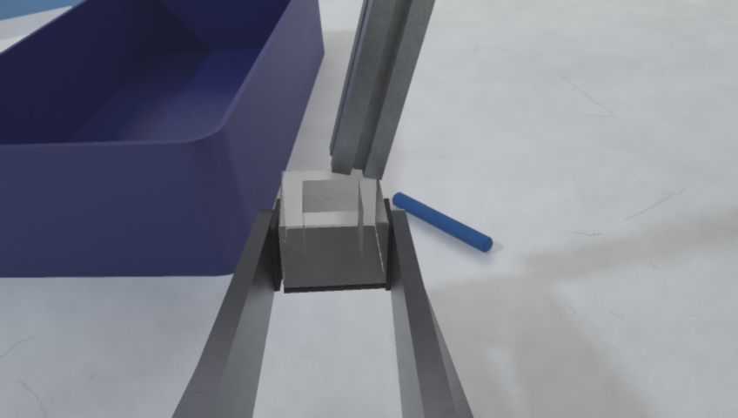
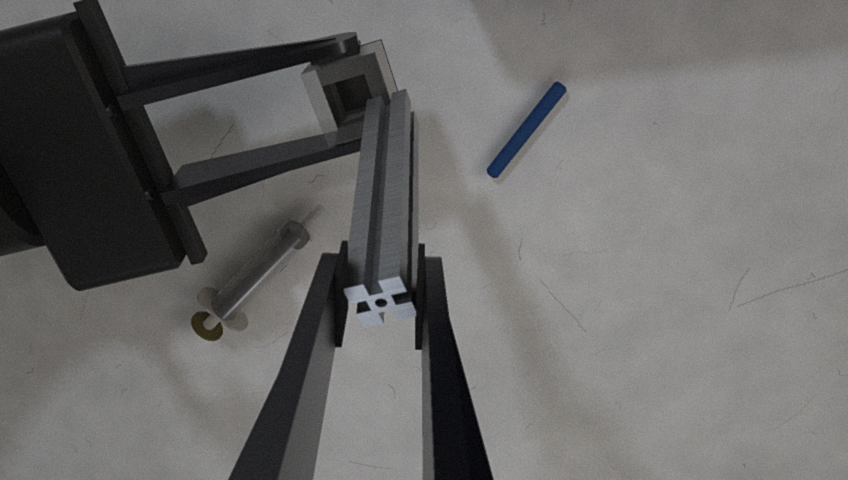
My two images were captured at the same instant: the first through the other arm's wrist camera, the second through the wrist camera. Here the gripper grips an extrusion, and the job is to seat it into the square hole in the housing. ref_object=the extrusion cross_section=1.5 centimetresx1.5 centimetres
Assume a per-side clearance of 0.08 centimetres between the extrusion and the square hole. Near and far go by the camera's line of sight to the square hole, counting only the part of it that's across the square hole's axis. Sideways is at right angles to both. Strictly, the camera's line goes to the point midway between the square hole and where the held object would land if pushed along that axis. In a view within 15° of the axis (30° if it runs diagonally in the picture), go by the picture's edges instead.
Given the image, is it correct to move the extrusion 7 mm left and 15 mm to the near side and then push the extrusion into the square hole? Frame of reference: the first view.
Not yet. Tilt the extrusion's rear end 12 degrees left, pivoting on its tip. Then make that move, and guide it straight in.
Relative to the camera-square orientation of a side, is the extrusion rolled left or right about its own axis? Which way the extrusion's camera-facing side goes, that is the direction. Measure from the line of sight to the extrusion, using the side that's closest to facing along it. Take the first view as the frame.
right
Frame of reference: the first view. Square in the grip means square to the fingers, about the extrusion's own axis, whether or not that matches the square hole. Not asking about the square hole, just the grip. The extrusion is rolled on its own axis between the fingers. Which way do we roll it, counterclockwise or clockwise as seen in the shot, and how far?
Clockwise, 20°
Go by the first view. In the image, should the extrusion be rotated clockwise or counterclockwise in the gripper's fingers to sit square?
clockwise
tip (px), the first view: (354, 163)
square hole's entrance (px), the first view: (331, 195)
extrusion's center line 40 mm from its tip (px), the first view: (388, 34)
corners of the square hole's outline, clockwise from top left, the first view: (302, 180), (358, 178), (363, 210), (302, 212)
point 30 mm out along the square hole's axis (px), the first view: (330, 95)
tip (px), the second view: (393, 111)
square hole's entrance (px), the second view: (350, 101)
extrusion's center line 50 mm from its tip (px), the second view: (388, 192)
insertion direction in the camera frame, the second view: [0.04, -0.48, 0.88]
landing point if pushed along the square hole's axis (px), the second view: (393, 110)
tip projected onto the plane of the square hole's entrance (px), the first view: (354, 168)
